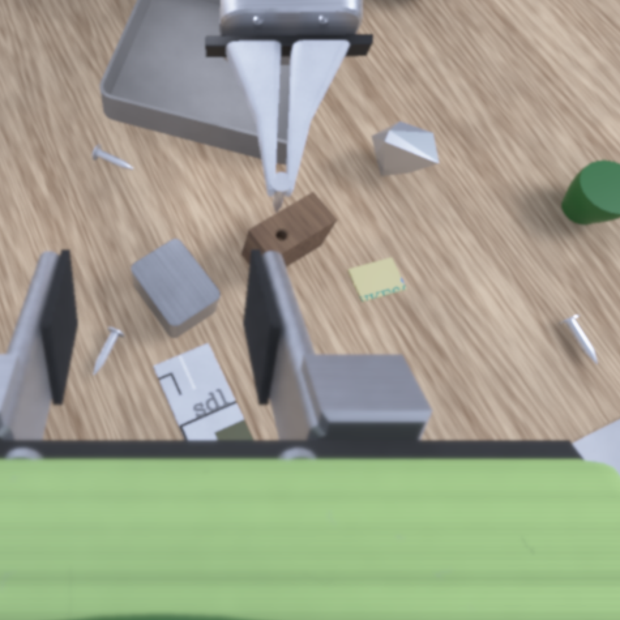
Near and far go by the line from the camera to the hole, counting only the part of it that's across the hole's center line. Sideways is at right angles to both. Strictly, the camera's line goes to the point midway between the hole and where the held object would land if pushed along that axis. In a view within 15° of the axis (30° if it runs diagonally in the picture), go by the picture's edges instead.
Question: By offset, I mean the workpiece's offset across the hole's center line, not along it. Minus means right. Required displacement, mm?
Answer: -8.5 mm
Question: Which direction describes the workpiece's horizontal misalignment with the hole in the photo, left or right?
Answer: Left
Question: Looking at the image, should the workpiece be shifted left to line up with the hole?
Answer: No
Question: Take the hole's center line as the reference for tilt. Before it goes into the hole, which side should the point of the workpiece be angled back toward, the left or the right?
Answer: It should be angled back toward the left.
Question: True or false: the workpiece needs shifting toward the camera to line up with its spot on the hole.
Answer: True
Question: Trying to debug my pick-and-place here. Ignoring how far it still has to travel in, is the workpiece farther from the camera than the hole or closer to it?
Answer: Farther
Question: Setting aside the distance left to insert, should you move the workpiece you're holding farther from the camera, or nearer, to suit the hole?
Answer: Nearer
